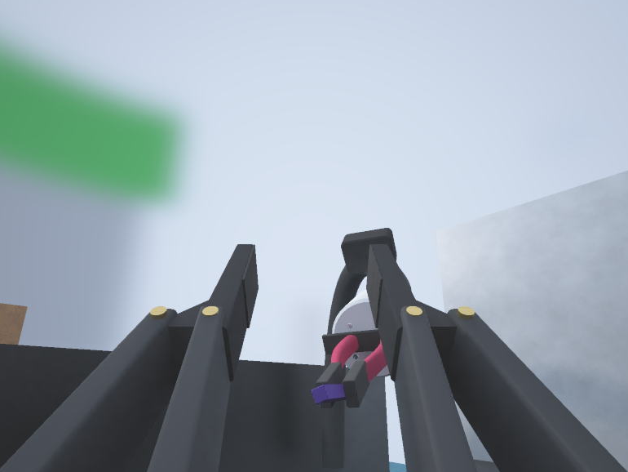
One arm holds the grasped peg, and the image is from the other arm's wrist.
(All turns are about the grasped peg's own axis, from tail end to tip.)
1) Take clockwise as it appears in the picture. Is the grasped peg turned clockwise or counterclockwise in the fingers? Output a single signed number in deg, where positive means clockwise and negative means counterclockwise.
-19
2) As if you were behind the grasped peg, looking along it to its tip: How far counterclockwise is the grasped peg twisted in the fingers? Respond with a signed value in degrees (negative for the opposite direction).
-19
